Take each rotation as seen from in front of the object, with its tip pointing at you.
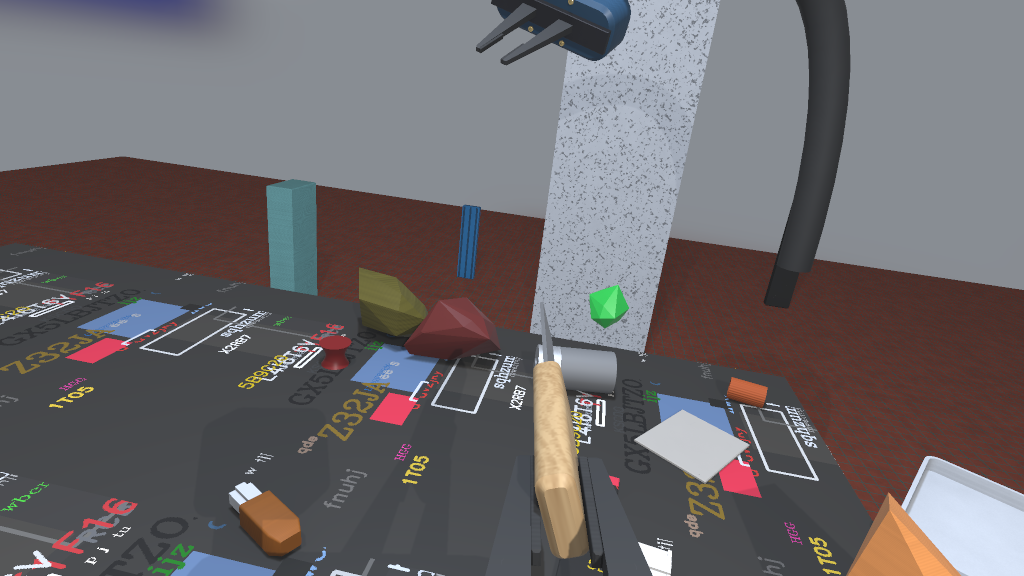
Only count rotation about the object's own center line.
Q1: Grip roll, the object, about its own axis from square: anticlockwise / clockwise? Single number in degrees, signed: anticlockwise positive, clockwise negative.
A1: -14
